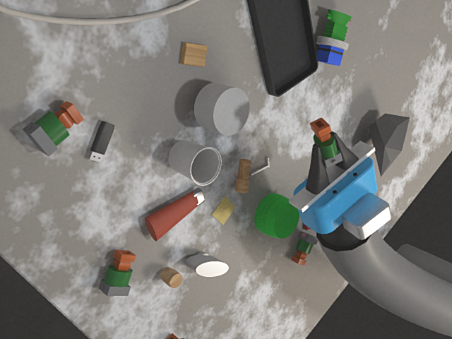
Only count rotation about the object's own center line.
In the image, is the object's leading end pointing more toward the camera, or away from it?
toward
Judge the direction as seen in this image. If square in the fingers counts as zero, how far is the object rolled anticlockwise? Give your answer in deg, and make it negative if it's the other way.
-18
